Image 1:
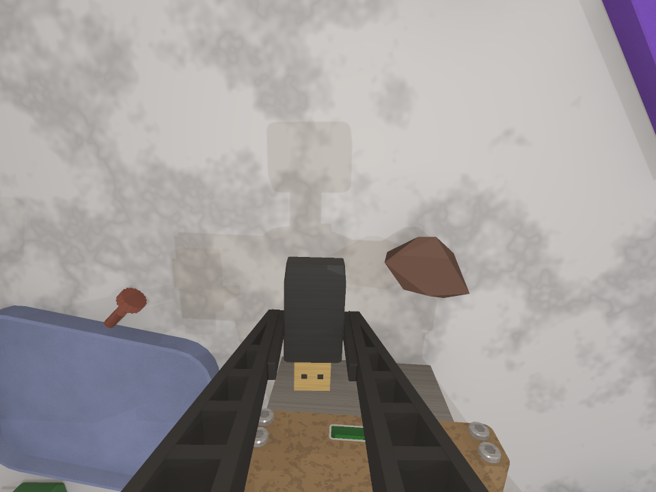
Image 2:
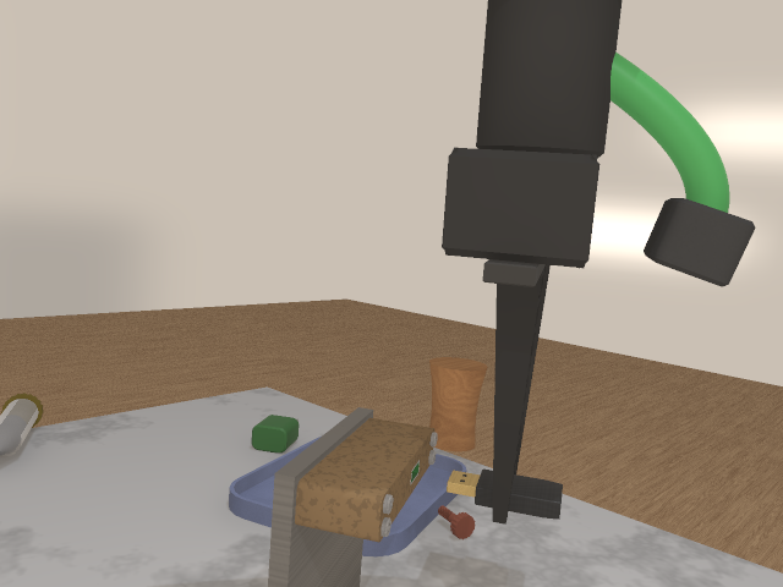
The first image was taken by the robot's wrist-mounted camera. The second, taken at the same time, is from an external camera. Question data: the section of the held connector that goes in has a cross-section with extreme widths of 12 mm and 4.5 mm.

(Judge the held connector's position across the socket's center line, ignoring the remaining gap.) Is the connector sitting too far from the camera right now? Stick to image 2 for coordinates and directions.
Yes

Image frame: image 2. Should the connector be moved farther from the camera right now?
No

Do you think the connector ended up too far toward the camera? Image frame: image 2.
No

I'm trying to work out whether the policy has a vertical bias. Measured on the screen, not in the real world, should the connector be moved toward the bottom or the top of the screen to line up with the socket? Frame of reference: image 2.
Top

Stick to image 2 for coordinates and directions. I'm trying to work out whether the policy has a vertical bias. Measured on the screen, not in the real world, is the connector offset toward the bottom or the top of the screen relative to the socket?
Bottom
